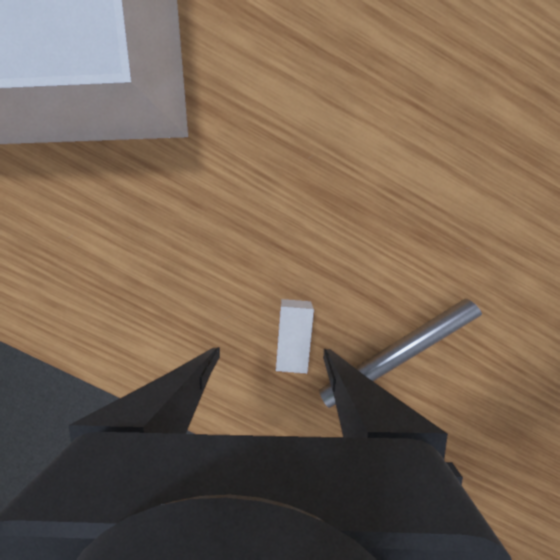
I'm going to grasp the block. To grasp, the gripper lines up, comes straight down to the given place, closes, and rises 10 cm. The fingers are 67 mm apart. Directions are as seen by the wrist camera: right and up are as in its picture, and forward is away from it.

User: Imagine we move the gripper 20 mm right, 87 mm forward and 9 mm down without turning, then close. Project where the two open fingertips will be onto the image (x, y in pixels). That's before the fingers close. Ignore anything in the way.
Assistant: (260, 336) and (328, 337)

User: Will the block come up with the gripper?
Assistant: Yes.

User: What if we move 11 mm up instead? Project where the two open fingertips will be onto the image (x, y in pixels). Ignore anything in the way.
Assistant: (220, 335) and (323, 336)

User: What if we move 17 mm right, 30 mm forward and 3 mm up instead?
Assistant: (251, 337) and (339, 338)
